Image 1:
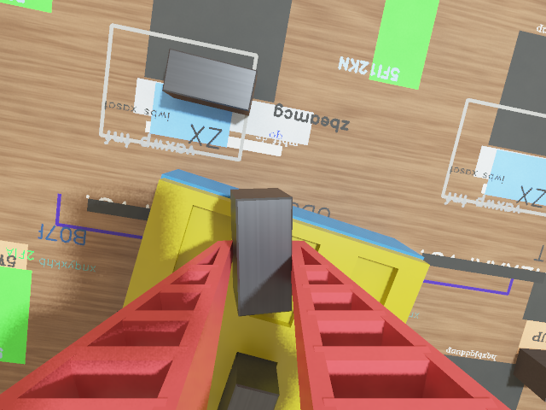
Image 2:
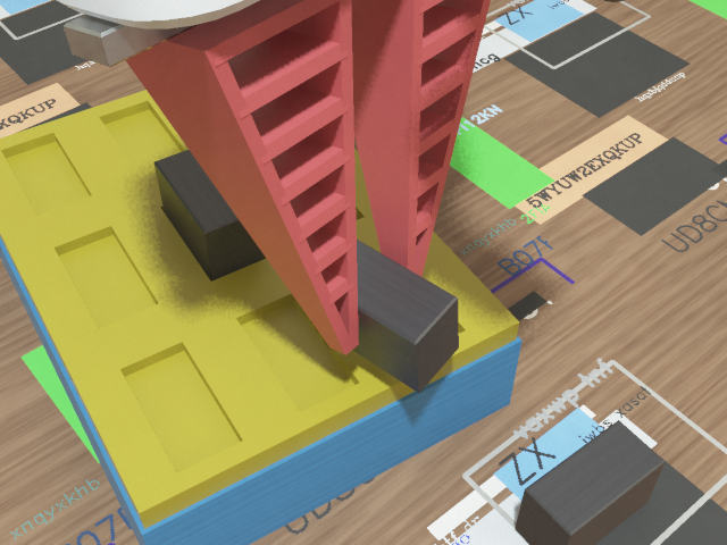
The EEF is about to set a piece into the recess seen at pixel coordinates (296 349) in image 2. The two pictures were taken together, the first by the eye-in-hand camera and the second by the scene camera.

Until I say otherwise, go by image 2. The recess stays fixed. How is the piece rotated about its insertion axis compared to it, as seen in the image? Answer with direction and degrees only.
counterclockwise 19 degrees

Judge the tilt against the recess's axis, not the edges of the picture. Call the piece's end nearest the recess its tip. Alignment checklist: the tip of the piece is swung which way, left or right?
right

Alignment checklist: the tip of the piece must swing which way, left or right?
left

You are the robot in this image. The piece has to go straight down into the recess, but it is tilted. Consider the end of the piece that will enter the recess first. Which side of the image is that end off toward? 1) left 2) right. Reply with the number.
2

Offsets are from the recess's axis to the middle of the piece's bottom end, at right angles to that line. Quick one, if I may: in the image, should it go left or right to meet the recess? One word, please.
left

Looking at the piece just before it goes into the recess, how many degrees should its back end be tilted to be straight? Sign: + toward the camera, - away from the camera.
-5°

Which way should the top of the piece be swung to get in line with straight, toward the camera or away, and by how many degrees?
Away from the camera, 5°

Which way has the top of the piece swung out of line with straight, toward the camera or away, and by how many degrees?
Toward the camera, 5°

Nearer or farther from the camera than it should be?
nearer
